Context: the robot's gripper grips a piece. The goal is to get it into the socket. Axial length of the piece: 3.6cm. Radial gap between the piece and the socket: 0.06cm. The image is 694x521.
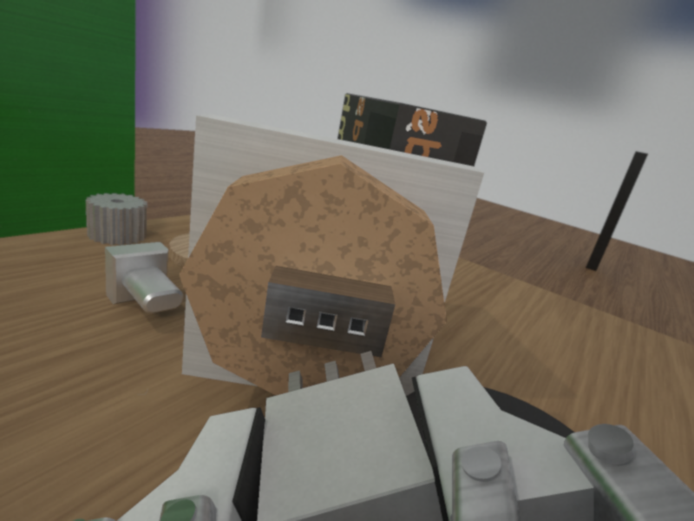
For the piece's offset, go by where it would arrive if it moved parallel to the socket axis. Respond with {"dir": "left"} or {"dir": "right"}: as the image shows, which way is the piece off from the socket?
{"dir": "right"}

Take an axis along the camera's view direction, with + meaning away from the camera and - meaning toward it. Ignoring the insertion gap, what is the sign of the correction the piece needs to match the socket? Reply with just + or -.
-

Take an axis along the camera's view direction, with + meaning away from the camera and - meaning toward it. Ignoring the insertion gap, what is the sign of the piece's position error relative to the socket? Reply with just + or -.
+

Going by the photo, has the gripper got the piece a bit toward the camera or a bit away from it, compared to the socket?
A bit away from the camera, 1 mm.

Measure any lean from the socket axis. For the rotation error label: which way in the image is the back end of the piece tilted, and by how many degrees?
Right, 8°

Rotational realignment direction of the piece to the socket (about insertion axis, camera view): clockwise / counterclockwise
clockwise

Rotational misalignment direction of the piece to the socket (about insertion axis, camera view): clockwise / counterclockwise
counterclockwise

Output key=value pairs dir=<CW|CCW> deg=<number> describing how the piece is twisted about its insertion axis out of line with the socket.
dir=CCW deg=24
